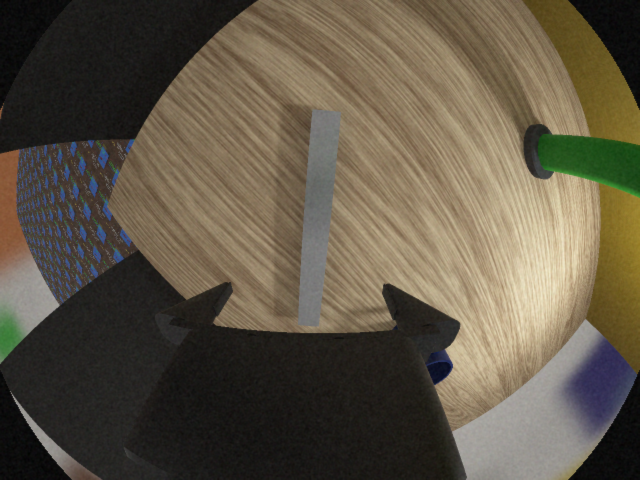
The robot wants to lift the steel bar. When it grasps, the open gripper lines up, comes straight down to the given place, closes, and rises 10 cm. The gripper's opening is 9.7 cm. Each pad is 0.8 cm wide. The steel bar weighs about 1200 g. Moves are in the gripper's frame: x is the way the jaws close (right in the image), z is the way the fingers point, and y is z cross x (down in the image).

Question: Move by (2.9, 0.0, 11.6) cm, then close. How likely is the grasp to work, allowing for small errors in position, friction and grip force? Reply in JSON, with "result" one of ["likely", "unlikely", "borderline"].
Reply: {"result": "likely"}
